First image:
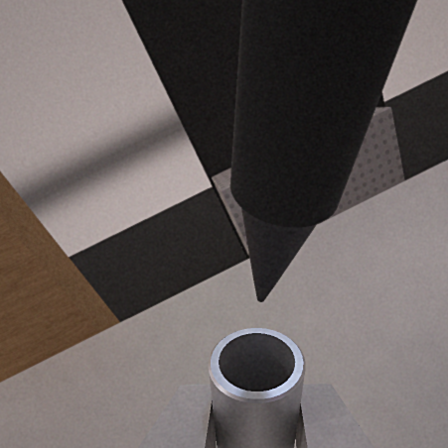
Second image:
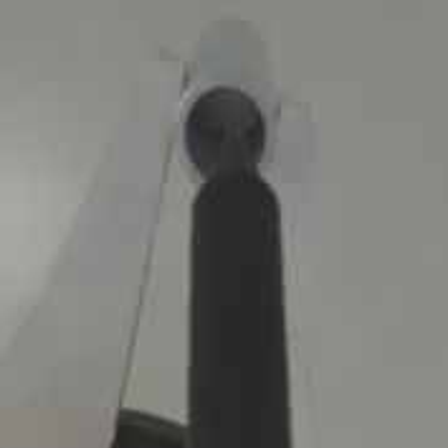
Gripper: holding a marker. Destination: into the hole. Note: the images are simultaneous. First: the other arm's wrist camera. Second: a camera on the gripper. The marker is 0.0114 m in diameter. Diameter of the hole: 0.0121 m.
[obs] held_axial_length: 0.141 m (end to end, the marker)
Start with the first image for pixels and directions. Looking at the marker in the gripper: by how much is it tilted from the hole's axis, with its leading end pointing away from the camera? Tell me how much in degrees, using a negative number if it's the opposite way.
16
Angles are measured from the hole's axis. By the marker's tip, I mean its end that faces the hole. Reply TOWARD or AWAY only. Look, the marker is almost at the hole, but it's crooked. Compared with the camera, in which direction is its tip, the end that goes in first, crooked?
AWAY
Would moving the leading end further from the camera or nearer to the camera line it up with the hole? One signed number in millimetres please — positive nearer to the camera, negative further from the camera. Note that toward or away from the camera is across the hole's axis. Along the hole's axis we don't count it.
3.6
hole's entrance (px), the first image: (257, 359)
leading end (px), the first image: (260, 299)
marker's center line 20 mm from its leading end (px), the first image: (285, 189)
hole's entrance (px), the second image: (225, 137)
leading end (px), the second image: (234, 124)
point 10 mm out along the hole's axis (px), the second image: (223, 154)
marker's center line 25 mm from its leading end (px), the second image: (236, 242)
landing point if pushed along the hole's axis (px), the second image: (235, 109)
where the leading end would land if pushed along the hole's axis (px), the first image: (259, 343)
